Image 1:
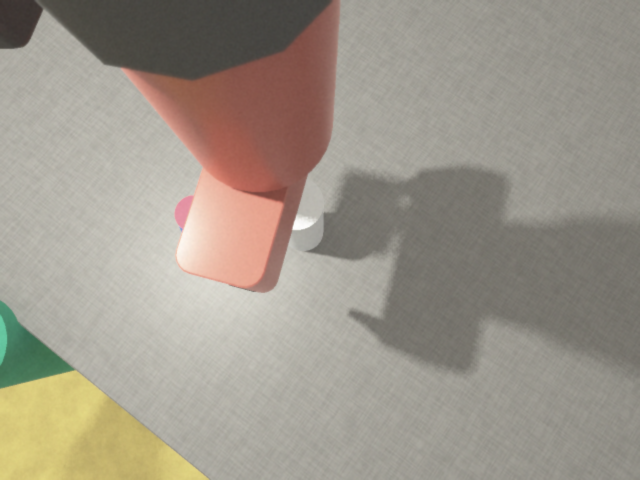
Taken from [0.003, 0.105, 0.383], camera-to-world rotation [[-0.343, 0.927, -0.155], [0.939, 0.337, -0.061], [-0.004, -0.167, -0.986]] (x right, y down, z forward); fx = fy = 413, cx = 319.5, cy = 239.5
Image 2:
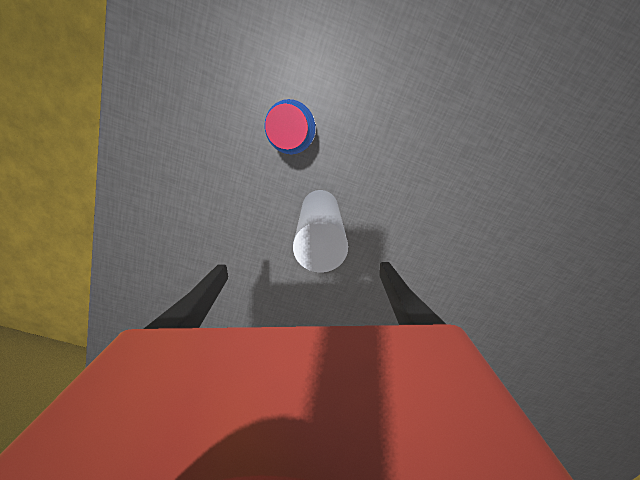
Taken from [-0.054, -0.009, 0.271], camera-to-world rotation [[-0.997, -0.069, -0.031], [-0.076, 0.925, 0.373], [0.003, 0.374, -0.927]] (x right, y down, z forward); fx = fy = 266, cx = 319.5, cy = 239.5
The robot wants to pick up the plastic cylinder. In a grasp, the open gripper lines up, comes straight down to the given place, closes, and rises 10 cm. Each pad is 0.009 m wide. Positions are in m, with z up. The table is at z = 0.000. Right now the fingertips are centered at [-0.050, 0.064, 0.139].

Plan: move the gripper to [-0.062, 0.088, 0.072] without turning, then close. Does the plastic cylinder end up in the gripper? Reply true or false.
false

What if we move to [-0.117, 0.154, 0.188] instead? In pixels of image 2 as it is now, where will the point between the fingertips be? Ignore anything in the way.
[416, 475]

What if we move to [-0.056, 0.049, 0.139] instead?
[316, 246]
